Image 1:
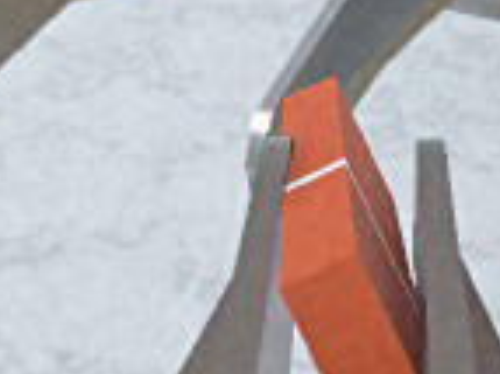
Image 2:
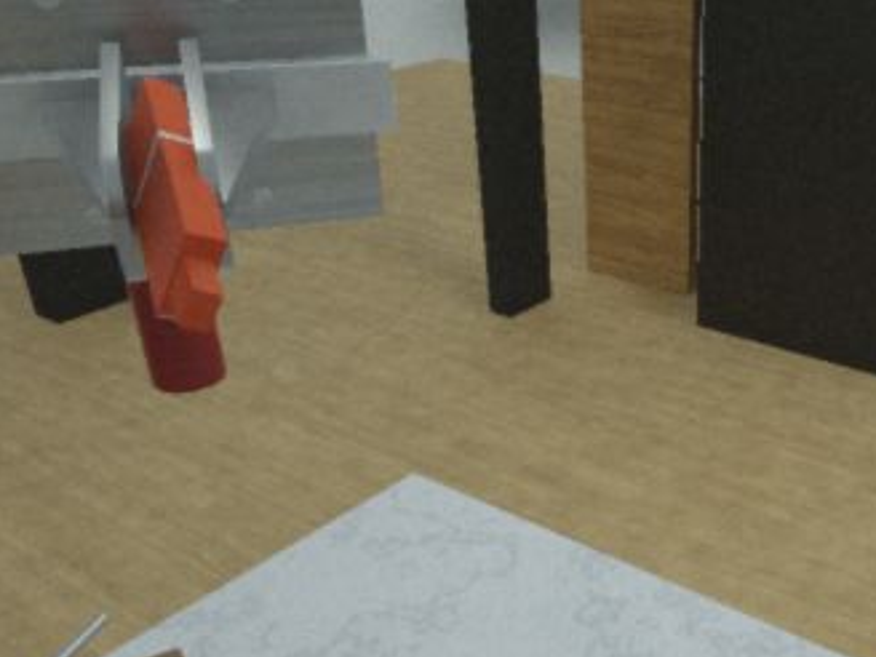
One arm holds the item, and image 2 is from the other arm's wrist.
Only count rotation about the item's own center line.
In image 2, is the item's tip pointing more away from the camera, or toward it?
toward
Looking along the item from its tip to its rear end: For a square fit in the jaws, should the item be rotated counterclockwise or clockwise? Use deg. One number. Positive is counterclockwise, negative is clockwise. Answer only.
26
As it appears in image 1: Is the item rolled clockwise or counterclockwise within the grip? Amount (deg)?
counterclockwise, 26 deg
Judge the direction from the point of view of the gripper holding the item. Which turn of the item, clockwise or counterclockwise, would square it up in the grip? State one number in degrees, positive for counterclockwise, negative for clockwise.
-26
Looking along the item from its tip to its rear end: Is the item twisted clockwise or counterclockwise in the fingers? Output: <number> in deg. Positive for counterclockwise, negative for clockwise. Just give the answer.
-26
